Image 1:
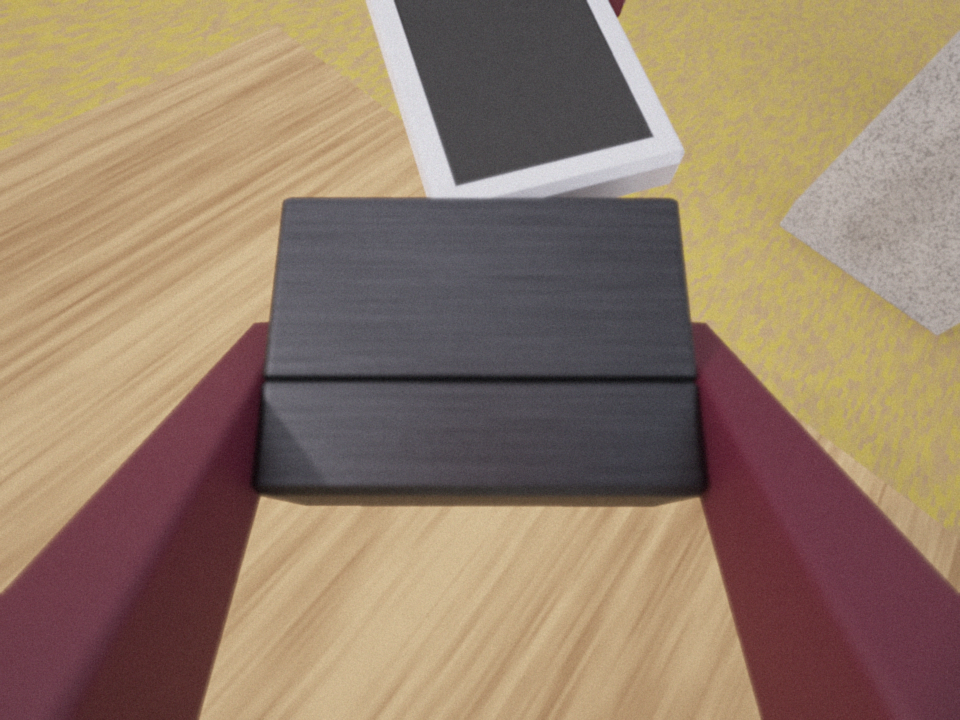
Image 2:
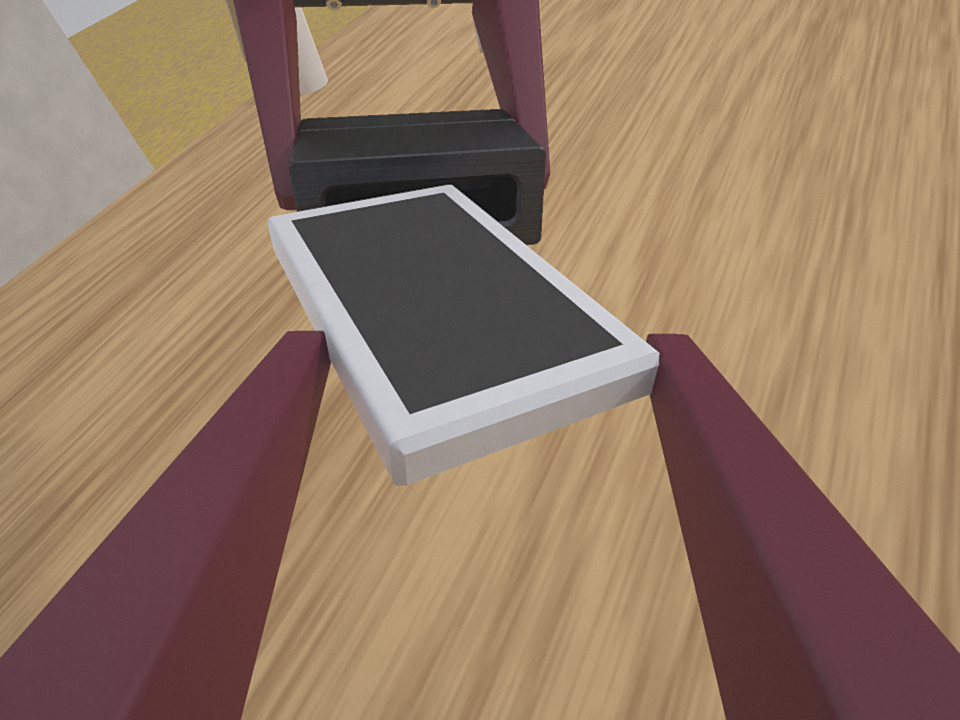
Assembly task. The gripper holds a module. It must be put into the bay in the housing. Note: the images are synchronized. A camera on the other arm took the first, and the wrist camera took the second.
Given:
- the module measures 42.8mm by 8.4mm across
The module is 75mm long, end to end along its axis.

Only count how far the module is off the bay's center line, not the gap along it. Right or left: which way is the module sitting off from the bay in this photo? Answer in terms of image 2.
left

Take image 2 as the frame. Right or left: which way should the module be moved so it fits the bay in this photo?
right

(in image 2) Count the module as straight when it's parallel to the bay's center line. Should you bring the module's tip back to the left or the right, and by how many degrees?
The right, 16°

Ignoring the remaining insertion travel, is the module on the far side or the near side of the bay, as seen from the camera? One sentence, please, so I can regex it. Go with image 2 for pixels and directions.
It is on the near side.

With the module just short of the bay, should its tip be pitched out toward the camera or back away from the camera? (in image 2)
Back away from the camera
